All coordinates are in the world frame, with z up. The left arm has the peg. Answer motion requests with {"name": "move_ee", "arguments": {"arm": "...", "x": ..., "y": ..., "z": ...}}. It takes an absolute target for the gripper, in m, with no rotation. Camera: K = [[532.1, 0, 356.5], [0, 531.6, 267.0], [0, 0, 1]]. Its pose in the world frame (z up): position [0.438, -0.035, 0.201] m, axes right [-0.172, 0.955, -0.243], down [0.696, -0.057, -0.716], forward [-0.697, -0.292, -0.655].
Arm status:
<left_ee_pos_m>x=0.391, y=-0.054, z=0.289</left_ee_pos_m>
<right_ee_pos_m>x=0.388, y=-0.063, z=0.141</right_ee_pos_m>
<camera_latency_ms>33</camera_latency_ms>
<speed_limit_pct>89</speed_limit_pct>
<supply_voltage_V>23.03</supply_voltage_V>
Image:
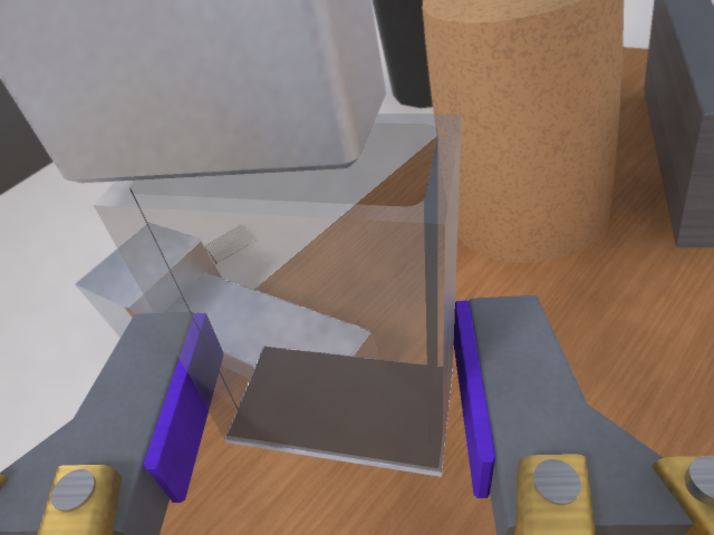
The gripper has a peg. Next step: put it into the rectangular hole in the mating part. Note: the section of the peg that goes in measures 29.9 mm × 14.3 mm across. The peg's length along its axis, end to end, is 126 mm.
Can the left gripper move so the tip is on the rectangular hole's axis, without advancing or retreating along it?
{"name": "move_ee", "arguments": {"arm": "left", "x": 0.389, "y": -0.050, "z": 0.288}}
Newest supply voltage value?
23.03 V
